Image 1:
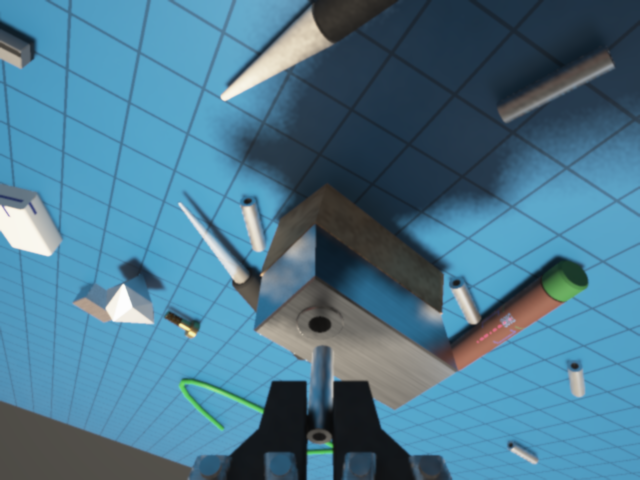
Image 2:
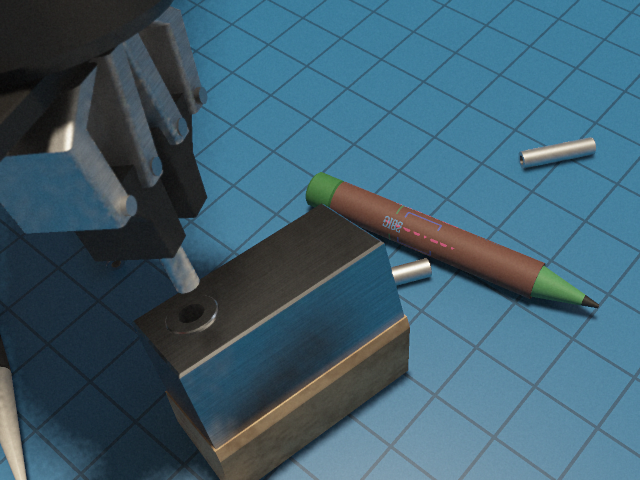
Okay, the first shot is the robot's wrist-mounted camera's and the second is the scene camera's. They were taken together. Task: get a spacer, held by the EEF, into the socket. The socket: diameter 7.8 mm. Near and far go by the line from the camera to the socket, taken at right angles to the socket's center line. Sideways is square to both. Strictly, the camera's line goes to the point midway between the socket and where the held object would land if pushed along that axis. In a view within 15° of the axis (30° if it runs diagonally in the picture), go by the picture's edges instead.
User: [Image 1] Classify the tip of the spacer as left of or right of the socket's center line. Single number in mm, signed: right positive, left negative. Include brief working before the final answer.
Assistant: Leading end at [323, 352], socket at [319, 324]
Gap along the axis ≈ 10.0 mm
Pushed straight in, it lands at [322, 329]
Its miss has a component of 3.0 px right
Scale that way ≈ 2.99 px/mm
Offset = 3.0 / 2.99 = 1.0 mm
=> 1.0

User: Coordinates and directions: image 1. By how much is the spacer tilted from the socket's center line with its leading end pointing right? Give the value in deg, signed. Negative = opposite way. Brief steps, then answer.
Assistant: Leading end at [323, 352]
20 mm back along its center line: [320, 406]
If it were straight, that would be at [323, 408]
The difference has a component of 2.8 px left
At about 3.57 px/mm, that's 2.8 / 3.57 = 0.8 mm
Its tail end leans asin(0.8 / 20) = 2° that way, so its leading end points right
=> 2

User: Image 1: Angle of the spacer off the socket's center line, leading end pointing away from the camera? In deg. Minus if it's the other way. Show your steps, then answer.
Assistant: Leading end at [323, 352]
20 mm back along its center line: [320, 406]
If it were straight, that would be at [323, 408]
The difference has a component of 1.8 px closer to the camera
At about 2.14 px/mm, that's 1.8 / 2.14 = 0.8 mm
Its tail end leans asin(0.8 / 20) = 2° that way, so its leading end points farther from the camera
=> 2

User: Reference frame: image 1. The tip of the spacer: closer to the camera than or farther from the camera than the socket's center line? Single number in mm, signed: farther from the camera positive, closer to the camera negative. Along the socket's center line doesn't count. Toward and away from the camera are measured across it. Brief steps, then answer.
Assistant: Image 1: leading end at [323, 352], socket at [319, 324]
Image 2: leading end at [187, 284], socket at [191, 313]
Let g be the gap along the axis, d the offset away from image 1's camera, and s the offset to the right in image 1
s ≈ 1.0 mm
In image 1 it looks 8.8 mm out along the axis: 0.72 g + 0.7 d = 8.8
In image 2 it looks 7.6 mm out along the axis: 0.8 g - 0.36 d + 0.48 s = 7.6
Solving: g = 10.0 mm, d = 2.3 mm
=> 2.3
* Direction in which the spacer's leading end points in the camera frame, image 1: [0.04, -0.54, 0.84]
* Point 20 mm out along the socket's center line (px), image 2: [166, 259]
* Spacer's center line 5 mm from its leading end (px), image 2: [180, 271]
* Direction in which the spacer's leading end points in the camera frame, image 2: [0.30, 0.74, 0.60]
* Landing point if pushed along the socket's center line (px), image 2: [199, 310]

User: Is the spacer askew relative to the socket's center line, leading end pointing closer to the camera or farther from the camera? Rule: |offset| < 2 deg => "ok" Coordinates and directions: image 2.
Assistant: ok
